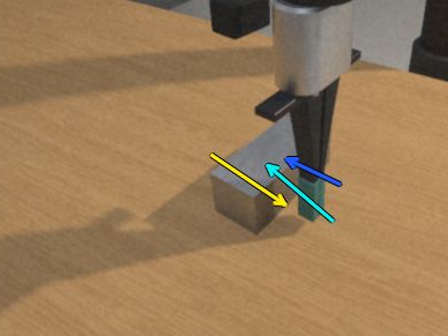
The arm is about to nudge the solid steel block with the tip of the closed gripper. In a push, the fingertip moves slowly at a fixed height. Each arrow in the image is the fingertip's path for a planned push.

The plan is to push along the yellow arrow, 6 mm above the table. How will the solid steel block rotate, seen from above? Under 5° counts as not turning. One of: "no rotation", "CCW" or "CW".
CCW
